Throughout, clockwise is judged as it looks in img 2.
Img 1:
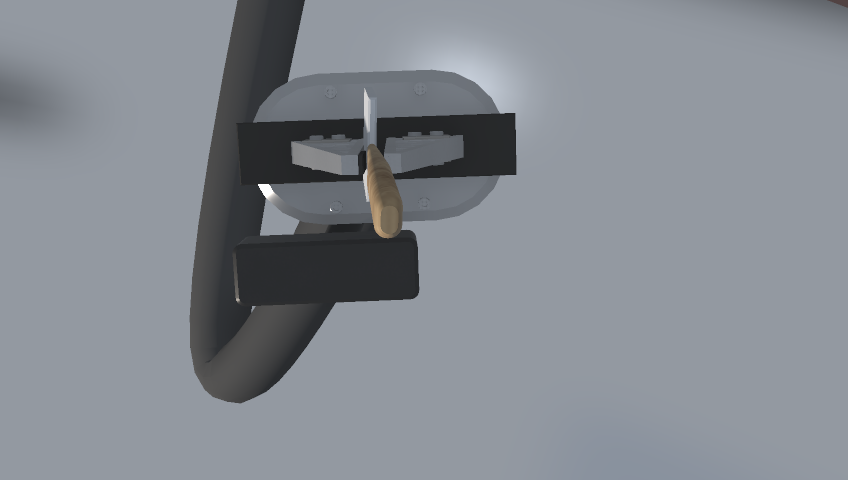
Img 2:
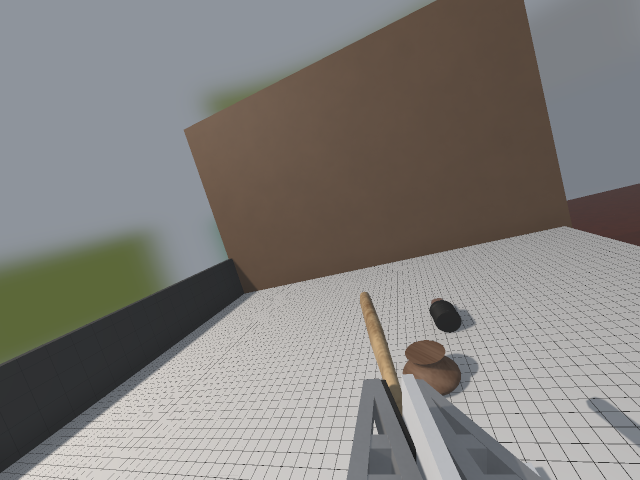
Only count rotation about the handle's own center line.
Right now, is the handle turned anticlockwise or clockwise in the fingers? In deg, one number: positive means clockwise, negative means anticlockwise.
-4
